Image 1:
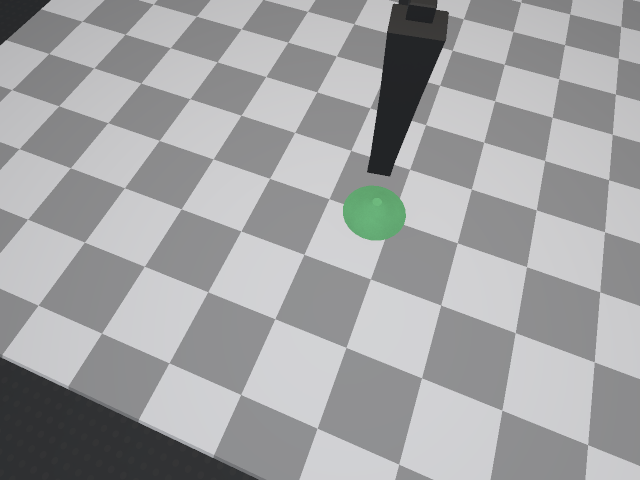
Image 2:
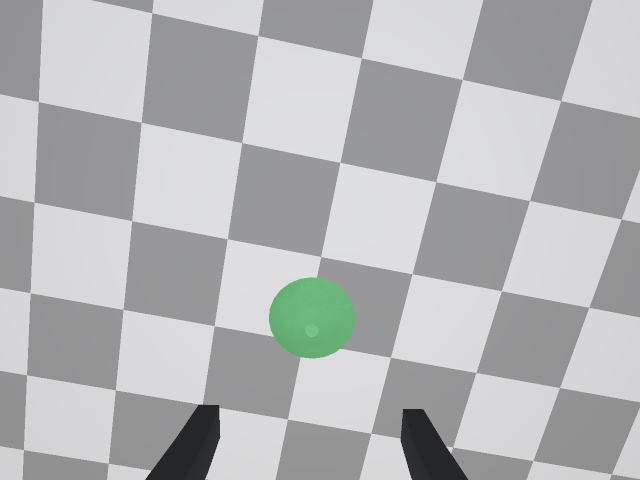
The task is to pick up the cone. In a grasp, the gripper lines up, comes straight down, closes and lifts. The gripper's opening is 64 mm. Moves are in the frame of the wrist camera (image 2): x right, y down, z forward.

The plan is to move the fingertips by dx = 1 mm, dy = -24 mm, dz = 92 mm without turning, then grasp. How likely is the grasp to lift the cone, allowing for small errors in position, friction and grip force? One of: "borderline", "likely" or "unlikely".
unlikely
